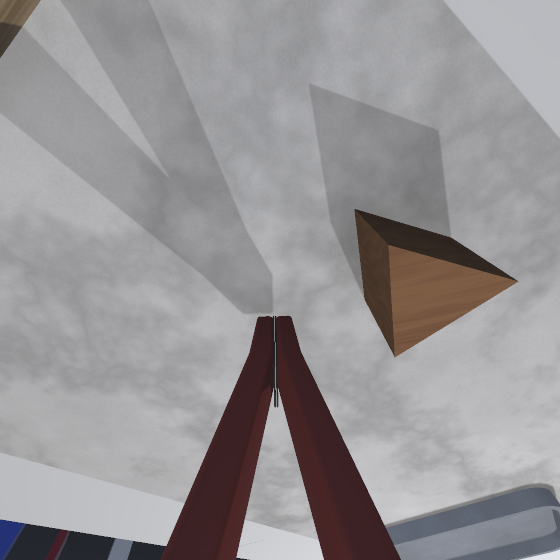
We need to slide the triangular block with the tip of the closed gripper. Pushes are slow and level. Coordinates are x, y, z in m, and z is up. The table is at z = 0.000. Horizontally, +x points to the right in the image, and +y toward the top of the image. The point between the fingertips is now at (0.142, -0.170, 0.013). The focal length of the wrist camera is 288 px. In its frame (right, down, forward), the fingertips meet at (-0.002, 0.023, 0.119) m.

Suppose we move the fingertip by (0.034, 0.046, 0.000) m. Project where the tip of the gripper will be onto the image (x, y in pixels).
(373, 227)

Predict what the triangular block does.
It slides, and turns clockwise by about 30° (seen from above).

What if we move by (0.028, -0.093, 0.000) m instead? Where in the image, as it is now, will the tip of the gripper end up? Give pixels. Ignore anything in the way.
(324, 461)

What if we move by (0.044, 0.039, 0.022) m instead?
(430, 277)

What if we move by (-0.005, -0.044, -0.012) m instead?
(266, 386)

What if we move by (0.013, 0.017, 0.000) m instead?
(306, 302)
